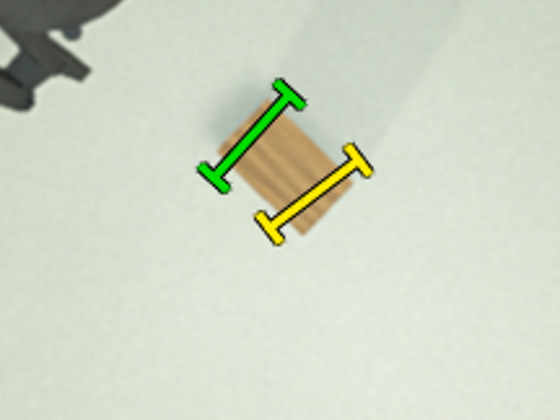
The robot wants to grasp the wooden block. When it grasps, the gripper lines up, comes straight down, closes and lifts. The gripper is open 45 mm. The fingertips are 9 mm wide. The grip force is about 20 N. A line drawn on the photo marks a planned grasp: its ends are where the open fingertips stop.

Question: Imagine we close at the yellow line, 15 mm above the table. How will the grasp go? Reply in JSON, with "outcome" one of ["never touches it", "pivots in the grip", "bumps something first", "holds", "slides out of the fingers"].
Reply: {"outcome": "holds"}
